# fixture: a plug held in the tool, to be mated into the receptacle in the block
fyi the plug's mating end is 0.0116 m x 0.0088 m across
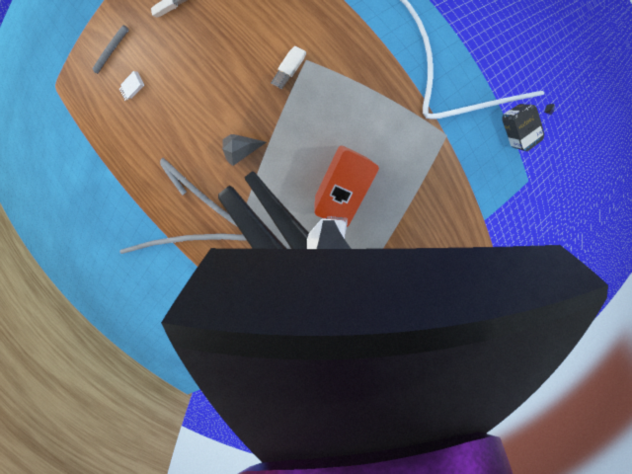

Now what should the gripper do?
Tilt the plug's tail end 13 deg right and 10 deg away from the camera, pivoting on its tip. Roll it 24 deg clockwise, as seen from its tail end. Move the plug 6.9 mm right and 8.1 mm towards the camera. Then slide it straight in.
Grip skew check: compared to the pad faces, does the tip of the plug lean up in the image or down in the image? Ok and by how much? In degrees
Unclear from this view: somewhere between 3 deg up and 40 deg down. I'd look again from closer, or from another side.
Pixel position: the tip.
[337, 222]
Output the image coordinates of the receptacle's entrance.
[341, 193]
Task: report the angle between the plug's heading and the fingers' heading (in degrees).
16 deg
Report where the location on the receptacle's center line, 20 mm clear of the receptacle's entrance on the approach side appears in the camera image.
[344, 203]
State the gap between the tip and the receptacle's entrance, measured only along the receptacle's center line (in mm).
26.7 mm
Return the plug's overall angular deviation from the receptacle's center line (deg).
16 deg
